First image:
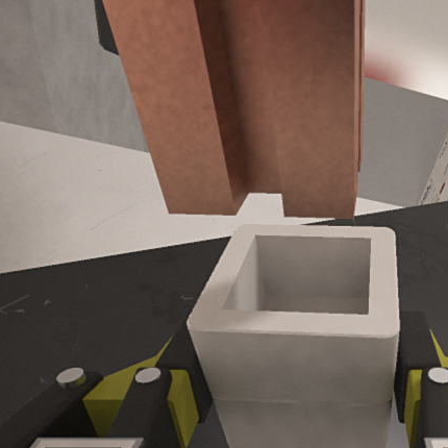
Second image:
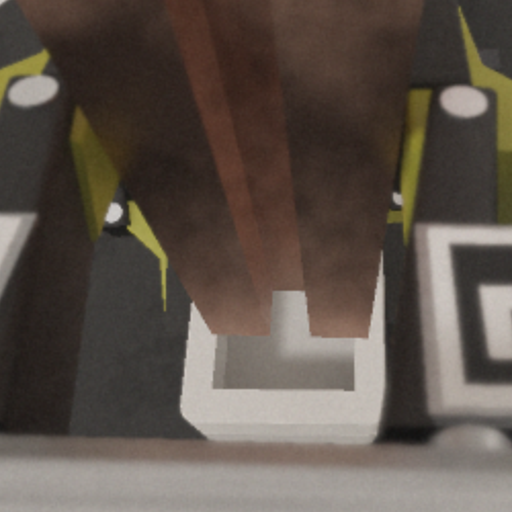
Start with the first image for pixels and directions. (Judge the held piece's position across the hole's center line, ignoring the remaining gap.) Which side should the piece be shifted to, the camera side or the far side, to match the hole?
The far side, 5 mm.
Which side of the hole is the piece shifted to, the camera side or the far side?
The camera side, 5 mm.
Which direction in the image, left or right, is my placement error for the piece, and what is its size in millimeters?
Left, 3 mm
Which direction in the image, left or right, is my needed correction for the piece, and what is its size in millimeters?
Right, 3 mm
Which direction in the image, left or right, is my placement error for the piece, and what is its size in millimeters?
Left, 3 mm
